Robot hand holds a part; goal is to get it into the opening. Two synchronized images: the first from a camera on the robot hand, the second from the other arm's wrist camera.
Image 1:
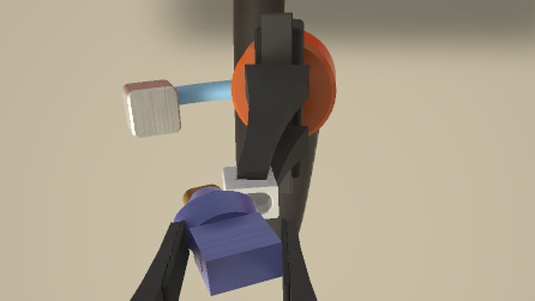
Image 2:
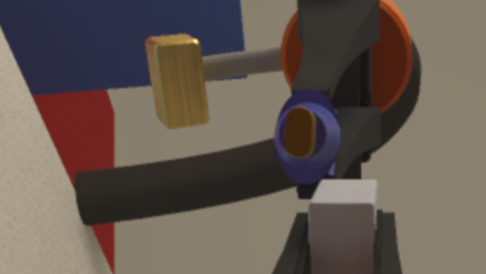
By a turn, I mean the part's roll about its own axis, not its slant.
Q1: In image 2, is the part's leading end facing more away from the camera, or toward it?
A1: Toward
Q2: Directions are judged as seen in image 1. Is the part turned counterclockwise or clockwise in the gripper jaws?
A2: Counterclockwise
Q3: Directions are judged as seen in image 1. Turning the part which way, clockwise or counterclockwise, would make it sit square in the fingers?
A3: Clockwise
